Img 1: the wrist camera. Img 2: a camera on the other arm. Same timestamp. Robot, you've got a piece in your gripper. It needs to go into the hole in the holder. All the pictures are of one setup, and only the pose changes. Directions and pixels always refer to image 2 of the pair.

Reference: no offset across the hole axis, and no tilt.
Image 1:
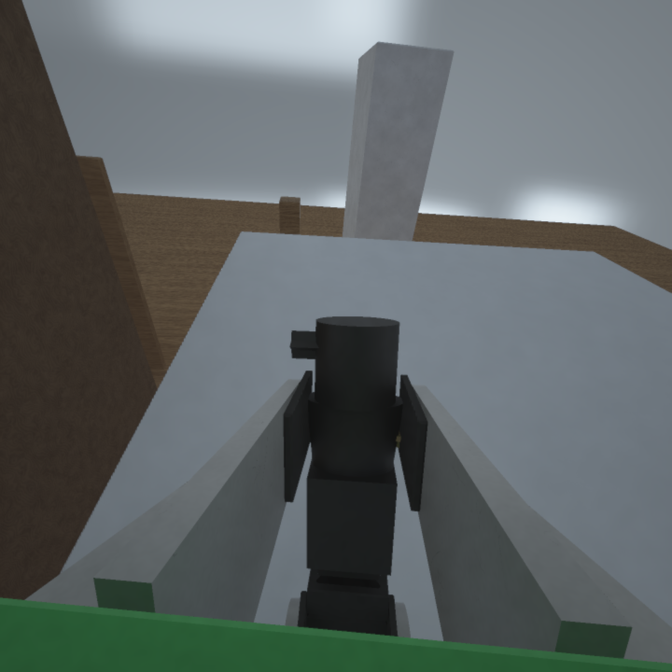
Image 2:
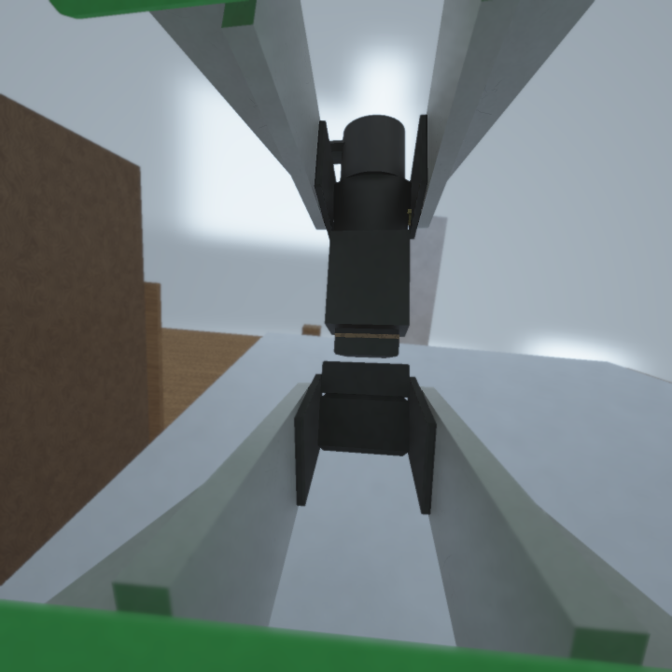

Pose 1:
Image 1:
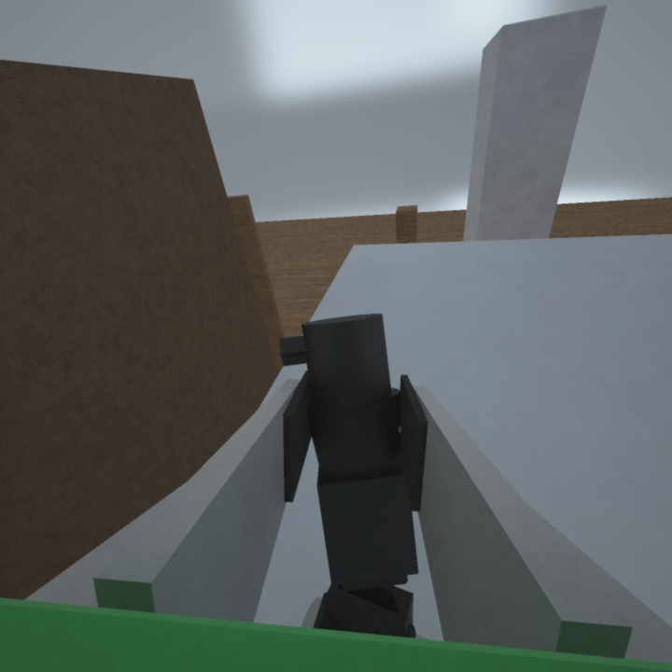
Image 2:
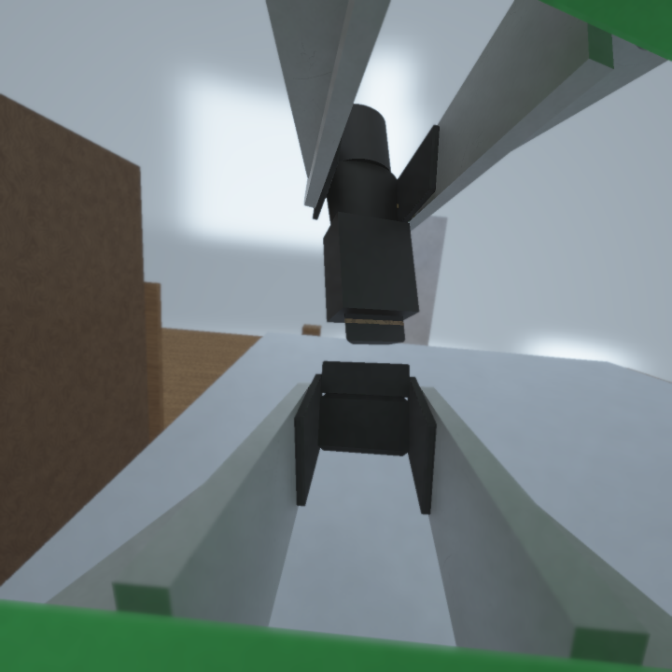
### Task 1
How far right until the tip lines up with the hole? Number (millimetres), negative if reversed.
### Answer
-2
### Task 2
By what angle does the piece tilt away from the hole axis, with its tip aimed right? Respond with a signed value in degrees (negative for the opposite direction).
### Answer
6
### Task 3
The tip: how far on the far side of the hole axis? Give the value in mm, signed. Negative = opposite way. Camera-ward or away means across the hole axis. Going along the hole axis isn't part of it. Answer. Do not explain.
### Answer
-1
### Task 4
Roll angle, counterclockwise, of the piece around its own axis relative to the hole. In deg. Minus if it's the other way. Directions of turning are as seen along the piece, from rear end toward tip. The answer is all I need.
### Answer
26
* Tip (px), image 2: (373, 342)
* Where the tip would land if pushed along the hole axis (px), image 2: (372, 364)
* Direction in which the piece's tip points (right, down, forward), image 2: [0.05, 0.97, -0.22]
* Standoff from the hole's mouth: 6 mm

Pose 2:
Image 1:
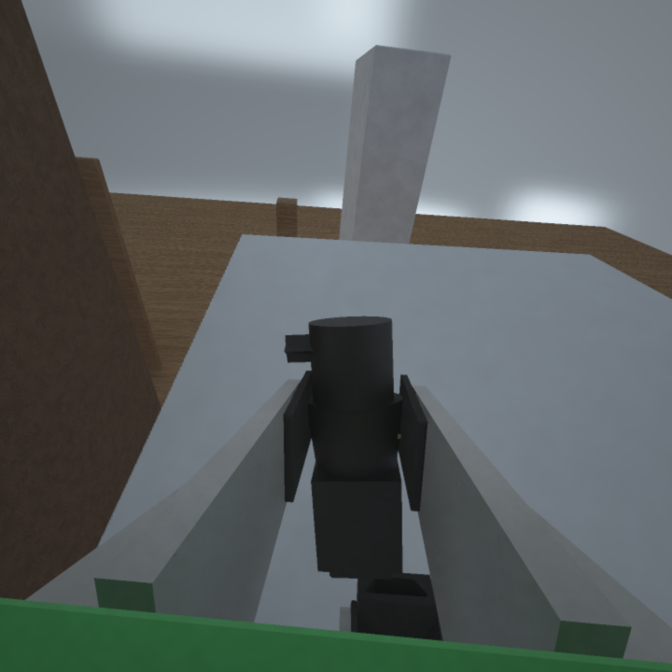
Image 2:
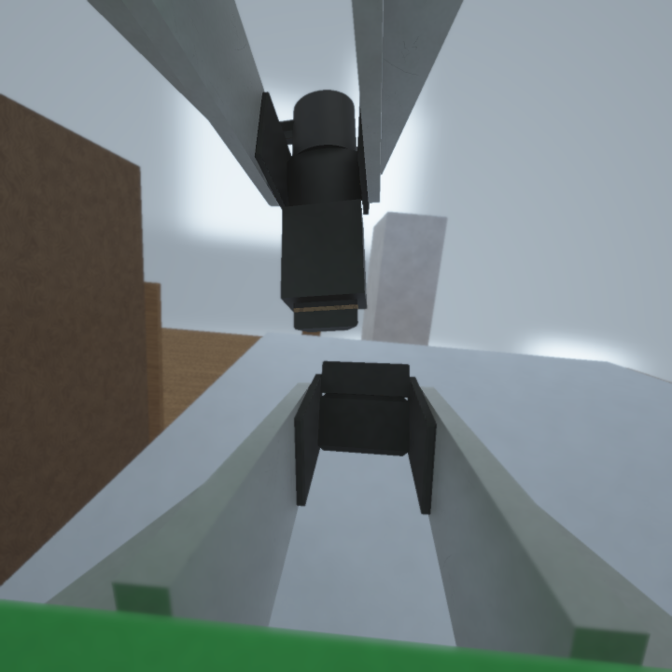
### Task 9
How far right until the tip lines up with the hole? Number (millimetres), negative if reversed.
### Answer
12
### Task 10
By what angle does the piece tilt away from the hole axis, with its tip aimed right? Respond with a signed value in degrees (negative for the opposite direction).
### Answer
4
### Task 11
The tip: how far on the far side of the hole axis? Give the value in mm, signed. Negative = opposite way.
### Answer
-3
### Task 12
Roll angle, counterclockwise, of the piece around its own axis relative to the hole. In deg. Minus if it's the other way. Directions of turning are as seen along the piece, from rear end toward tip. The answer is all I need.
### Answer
-1
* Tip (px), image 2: (326, 329)
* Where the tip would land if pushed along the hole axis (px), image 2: (324, 361)
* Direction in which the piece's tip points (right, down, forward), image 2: [0.02, 0.98, -0.22]
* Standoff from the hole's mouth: 9 mm

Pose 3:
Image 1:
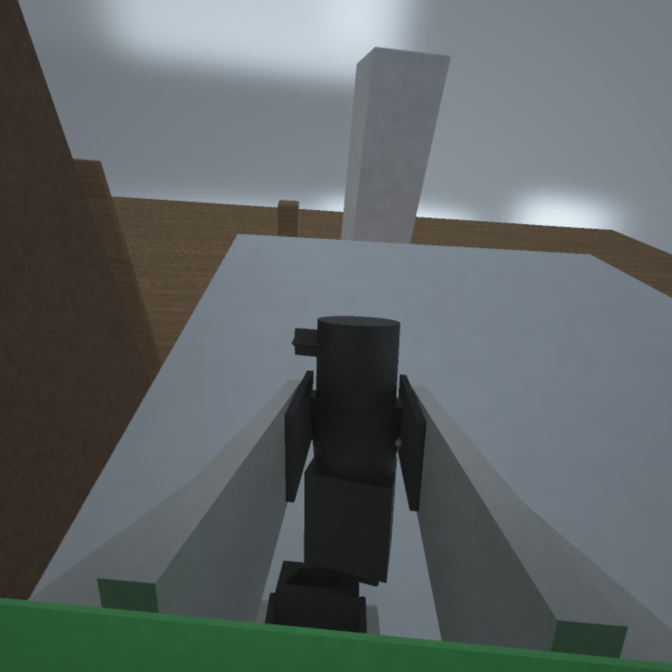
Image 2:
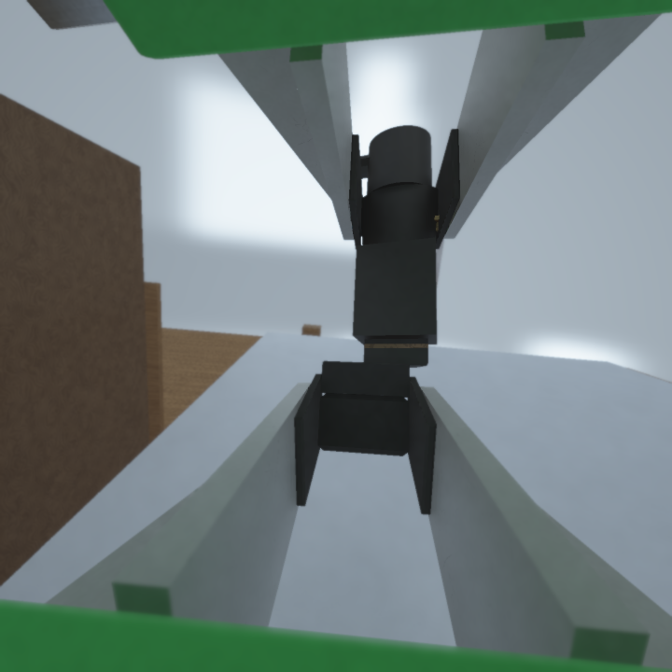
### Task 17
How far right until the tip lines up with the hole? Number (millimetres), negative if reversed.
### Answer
-9
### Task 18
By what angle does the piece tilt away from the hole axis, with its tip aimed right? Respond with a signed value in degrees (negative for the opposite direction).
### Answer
0
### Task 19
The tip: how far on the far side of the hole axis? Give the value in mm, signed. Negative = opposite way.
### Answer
3
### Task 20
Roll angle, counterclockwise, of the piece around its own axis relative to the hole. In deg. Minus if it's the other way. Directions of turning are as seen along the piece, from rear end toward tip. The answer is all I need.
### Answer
-11
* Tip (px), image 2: (395, 366)
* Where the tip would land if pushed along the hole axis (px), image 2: (395, 366)
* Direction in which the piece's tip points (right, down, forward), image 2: [-0.05, 0.98, -0.21]
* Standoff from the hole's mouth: 0 mm

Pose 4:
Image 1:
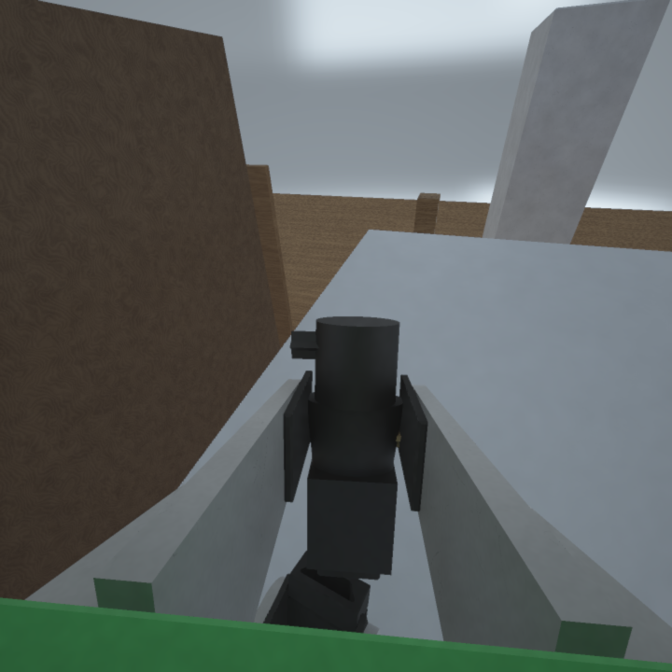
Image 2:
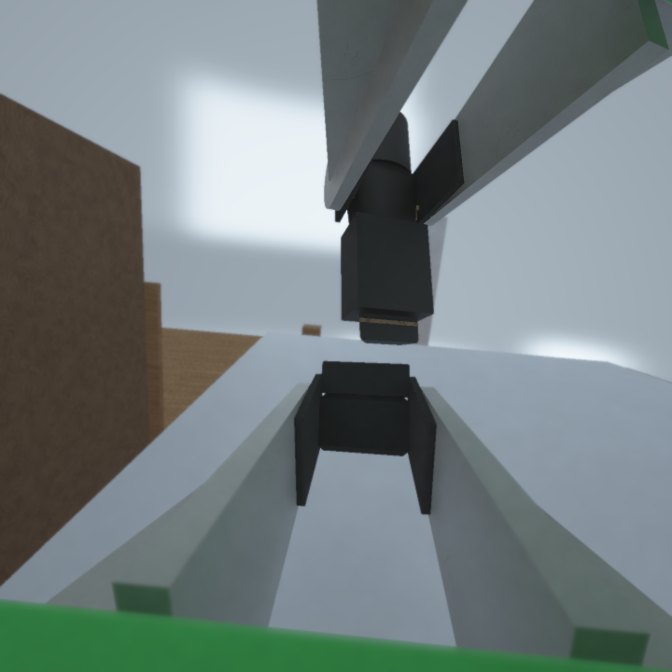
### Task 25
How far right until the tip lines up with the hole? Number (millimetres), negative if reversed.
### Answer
-6
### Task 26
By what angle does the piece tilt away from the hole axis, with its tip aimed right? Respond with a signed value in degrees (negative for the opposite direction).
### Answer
3
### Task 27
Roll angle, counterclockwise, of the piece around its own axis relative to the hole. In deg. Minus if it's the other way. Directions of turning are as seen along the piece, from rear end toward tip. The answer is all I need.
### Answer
24
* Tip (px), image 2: (386, 342)
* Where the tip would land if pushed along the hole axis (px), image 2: (386, 365)
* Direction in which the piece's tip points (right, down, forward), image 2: [0.00, 0.98, -0.22]
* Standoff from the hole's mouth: 7 mm
